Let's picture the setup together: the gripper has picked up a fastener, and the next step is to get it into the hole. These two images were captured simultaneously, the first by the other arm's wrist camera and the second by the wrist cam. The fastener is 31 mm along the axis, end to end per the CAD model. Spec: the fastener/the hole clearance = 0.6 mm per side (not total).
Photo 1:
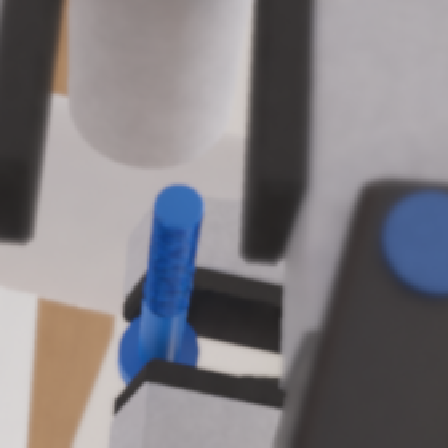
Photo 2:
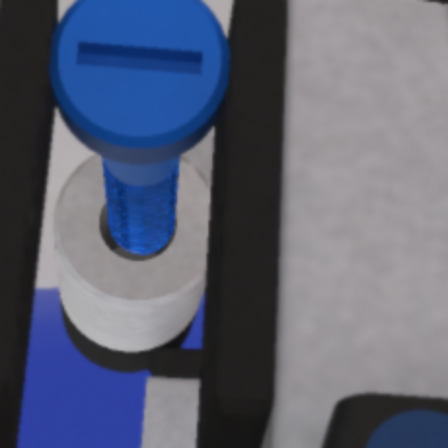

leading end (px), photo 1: (179, 204)
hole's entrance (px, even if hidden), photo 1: (150, 102)
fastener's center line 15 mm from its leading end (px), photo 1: (167, 289)
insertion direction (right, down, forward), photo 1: [0.11, -0.61, -0.79]
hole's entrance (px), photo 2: (138, 222)
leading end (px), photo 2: (141, 222)
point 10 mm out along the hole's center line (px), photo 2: (142, 187)
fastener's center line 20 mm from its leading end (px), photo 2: (140, 131)
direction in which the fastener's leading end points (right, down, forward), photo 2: [-0.08, 0.23, 0.97]
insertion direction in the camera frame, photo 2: [-0.11, 0.23, 0.97]
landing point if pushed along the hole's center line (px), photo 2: (136, 266)
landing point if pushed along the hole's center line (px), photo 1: (192, 107)
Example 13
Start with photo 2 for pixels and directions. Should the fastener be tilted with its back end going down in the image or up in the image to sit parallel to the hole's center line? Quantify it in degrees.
0°
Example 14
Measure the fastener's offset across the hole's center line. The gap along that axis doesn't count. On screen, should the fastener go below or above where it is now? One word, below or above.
above
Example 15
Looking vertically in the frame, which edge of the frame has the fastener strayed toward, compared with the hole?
The bottom edge
